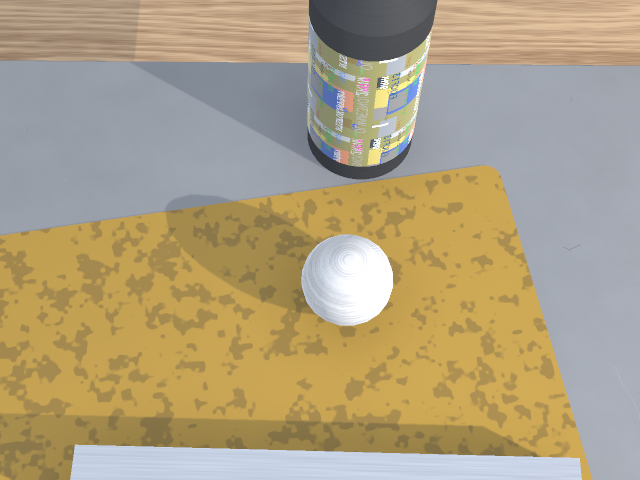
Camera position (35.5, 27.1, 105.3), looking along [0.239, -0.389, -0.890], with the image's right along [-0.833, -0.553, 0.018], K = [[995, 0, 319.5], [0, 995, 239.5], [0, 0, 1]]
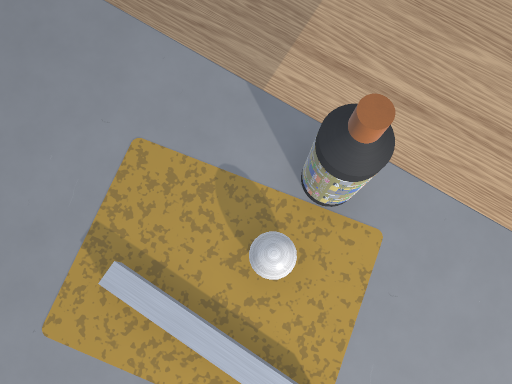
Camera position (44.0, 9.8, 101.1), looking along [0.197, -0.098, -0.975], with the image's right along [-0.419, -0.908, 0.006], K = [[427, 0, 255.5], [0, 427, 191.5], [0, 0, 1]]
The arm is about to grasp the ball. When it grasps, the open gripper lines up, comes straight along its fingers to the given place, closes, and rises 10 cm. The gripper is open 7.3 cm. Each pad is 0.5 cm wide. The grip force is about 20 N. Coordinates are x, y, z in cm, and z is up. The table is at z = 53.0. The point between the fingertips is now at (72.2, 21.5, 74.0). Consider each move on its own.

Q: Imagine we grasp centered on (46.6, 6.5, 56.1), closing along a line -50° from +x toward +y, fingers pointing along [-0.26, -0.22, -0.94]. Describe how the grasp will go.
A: It's held firmly, and lifts cleanly.

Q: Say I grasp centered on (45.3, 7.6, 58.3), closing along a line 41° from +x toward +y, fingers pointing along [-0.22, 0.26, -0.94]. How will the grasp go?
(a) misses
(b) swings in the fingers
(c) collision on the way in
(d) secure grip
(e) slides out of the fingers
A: a

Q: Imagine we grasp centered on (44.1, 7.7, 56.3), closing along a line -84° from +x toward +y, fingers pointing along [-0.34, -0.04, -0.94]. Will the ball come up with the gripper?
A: No
